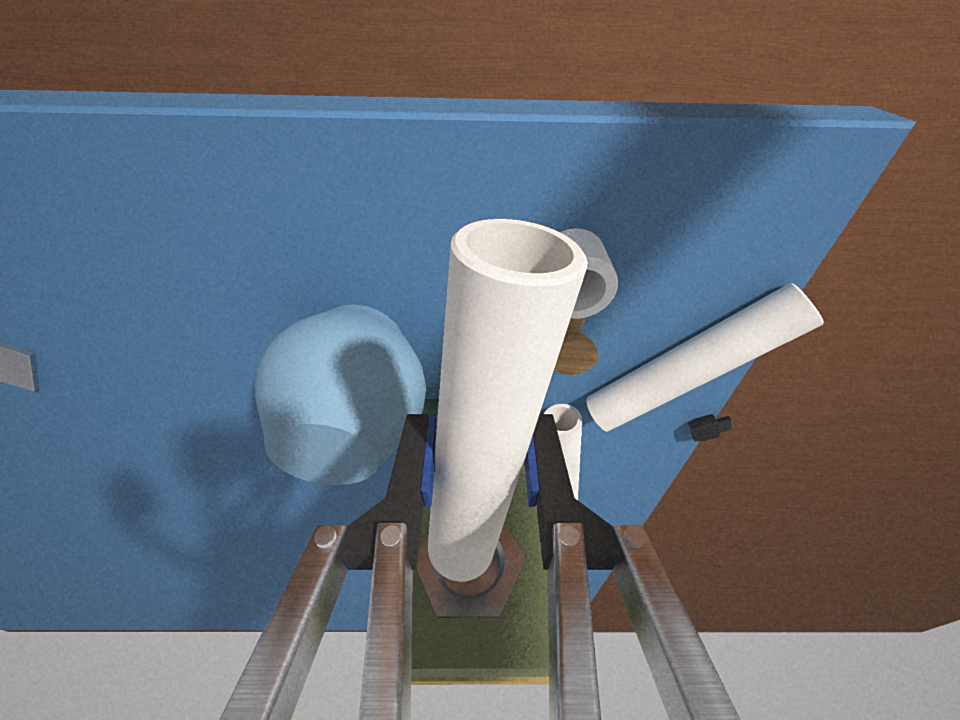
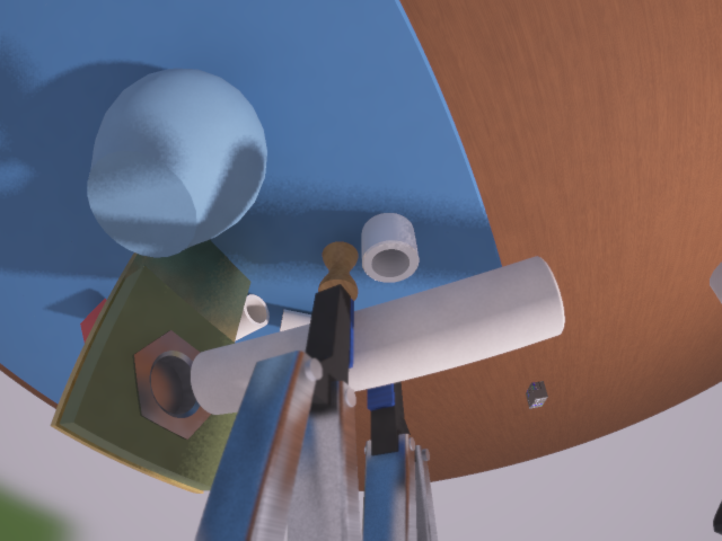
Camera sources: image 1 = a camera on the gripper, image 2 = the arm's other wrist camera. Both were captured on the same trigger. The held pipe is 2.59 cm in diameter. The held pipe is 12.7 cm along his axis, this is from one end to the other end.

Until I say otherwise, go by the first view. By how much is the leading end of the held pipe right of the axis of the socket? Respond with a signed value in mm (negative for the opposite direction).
-3.2

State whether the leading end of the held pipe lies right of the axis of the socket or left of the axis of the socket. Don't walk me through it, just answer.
Left

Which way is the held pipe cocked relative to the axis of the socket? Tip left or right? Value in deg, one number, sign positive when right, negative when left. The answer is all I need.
-7.0

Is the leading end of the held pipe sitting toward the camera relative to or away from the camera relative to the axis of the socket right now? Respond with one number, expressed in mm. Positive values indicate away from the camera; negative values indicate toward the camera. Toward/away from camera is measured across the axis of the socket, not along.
-5.5

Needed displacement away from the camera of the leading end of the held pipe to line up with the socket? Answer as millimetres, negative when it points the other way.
5.5

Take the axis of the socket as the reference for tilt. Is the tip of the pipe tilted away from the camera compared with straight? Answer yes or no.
no
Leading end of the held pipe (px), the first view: (461, 546)
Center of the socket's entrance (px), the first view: (469, 559)
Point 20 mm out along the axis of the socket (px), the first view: (468, 541)
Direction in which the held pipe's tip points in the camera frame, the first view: [-0.12, 0.75, 0.65]
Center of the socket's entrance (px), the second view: (177, 384)
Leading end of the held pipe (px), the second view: (212, 382)
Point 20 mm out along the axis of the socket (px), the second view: (204, 377)
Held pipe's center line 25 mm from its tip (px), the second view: (263, 372)
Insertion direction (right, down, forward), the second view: [-0.88, 0.34, 0.32]
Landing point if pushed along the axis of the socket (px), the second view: (170, 392)
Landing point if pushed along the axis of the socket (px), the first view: (463, 573)

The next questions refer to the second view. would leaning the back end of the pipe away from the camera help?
no

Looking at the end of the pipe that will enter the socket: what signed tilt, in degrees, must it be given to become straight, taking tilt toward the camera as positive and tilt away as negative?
-6.9°
